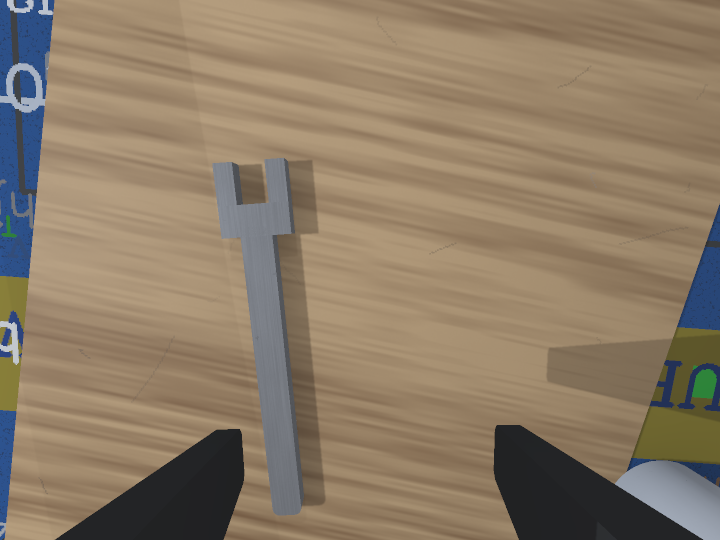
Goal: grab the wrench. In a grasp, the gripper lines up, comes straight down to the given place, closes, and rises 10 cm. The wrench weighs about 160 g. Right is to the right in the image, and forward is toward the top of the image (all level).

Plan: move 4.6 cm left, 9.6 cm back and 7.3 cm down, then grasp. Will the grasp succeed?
No
